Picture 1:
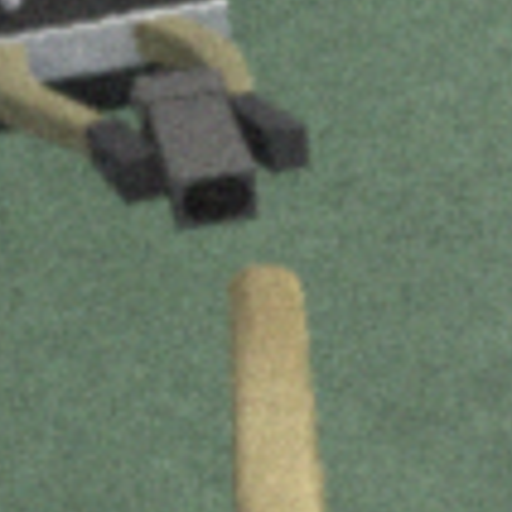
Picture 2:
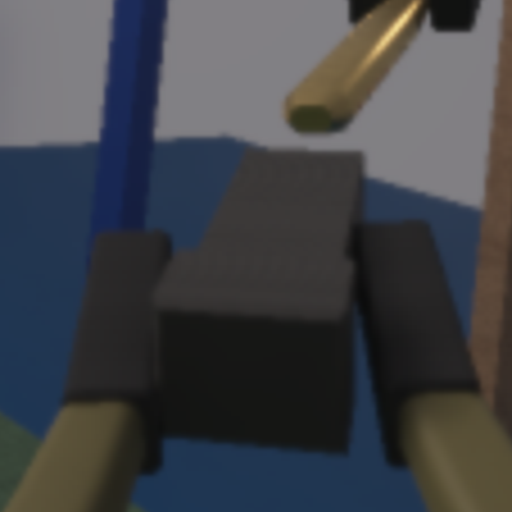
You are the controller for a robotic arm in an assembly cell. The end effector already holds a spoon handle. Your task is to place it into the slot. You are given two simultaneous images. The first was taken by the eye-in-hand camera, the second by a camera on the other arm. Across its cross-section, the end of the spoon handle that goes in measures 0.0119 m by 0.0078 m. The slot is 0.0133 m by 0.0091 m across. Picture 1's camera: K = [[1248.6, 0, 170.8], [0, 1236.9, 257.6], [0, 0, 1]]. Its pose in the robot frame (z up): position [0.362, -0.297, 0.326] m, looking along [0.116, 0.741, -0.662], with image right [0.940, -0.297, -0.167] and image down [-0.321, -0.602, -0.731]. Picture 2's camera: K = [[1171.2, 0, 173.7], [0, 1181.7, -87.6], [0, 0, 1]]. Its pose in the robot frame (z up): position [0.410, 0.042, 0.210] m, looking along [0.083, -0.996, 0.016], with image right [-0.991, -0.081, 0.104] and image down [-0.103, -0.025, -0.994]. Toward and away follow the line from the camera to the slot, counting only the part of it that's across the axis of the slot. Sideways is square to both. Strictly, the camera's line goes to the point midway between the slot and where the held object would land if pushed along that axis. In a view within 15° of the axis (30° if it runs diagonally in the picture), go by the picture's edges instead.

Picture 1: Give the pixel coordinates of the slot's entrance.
(216, 199)
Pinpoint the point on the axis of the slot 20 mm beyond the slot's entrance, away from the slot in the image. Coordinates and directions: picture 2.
(321, 140)
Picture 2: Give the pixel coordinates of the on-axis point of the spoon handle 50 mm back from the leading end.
(379, 39)
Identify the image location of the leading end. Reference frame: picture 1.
(263, 276)
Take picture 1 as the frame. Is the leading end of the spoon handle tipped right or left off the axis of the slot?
right
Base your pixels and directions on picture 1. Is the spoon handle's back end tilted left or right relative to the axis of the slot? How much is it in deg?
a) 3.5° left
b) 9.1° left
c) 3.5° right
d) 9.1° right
b
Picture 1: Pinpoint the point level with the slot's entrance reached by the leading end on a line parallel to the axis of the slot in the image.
(230, 197)
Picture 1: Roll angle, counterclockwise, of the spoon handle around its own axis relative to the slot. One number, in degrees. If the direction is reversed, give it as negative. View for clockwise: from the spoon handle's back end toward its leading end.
-8.7
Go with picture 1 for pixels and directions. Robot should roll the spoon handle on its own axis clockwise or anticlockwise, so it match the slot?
anticlockwise
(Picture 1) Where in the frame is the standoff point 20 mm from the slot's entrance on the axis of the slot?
(236, 251)
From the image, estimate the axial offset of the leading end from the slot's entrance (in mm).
29.8 mm
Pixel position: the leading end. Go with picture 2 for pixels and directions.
(310, 119)
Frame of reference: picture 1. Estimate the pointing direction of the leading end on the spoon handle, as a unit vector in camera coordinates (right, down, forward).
[0.03, -0.50, 0.86]
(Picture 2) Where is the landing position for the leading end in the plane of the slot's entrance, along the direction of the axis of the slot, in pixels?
(285, 188)
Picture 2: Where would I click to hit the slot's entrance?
(306, 189)
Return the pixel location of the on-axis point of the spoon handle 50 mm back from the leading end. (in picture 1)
(276, 469)
